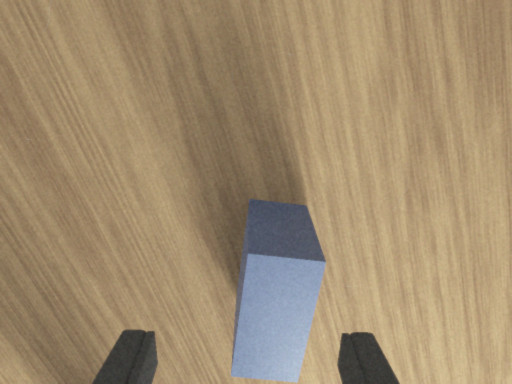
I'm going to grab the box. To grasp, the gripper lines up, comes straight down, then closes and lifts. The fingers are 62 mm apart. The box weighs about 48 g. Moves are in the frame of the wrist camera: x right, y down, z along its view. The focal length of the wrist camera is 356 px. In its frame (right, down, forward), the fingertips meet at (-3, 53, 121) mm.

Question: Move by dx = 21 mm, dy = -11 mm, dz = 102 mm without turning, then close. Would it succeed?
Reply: Yes

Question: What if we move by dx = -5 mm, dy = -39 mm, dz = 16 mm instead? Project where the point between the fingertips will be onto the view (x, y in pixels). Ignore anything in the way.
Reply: (235, 227)

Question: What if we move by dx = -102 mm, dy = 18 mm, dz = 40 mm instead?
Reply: (23, 348)
